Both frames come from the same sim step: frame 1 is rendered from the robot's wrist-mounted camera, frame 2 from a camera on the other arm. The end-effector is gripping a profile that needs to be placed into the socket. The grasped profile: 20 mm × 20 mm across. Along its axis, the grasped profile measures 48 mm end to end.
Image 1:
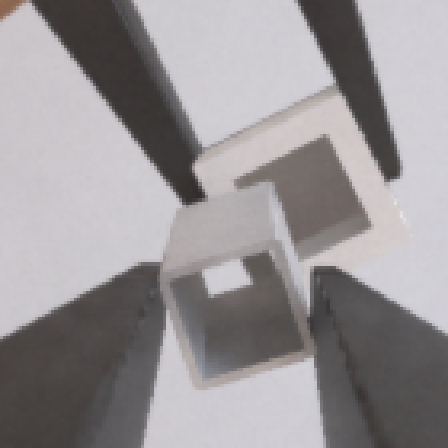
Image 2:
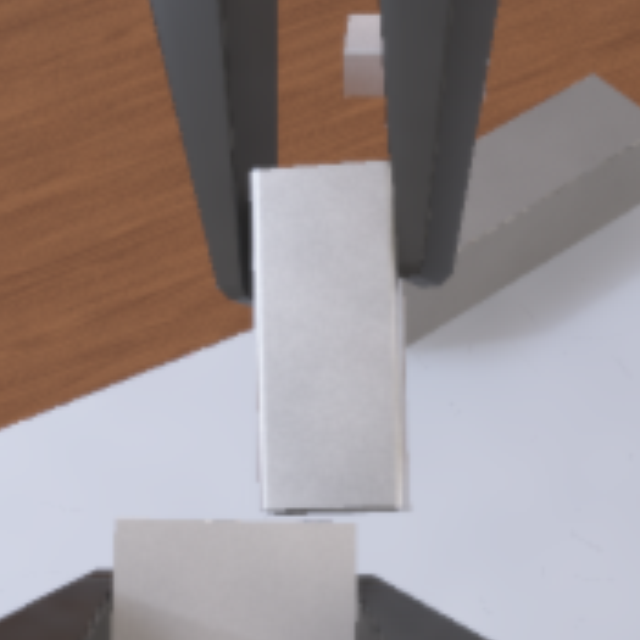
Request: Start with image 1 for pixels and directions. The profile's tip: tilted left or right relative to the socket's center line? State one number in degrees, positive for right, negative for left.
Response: -3

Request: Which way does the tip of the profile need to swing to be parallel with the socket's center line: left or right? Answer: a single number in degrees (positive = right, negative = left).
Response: 3
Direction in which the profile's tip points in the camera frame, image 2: [0.02, 1.00, -0.09]

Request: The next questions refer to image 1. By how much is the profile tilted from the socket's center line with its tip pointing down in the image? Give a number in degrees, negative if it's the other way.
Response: -1
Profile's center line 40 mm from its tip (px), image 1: (237, 301)

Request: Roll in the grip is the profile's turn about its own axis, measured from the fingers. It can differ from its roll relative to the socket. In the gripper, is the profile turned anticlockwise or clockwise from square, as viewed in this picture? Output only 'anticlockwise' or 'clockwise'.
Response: anticlockwise

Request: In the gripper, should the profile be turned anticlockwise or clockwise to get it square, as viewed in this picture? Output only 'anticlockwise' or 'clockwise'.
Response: clockwise
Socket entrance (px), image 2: (235, 520)
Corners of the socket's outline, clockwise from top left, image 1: (232, 180), (326, 133), (374, 227), (279, 272)
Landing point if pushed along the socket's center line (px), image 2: (337, 522)

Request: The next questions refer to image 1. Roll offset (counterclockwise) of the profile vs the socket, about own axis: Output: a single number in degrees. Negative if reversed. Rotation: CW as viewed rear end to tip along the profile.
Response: -9

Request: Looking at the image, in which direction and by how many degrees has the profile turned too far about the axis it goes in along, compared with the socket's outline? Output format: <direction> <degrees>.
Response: clockwise 9
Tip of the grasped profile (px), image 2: (337, 510)
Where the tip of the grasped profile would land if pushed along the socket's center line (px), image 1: (238, 241)
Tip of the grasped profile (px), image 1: (238, 243)
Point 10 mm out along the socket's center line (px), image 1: (302, 213)
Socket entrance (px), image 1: (302, 203)

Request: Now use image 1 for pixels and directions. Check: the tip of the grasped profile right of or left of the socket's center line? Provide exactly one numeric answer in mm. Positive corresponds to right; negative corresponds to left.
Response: -12
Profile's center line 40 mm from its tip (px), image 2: (329, 235)

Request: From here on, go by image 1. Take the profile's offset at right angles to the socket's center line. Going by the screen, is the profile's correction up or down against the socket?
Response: The correction is up on the screen.
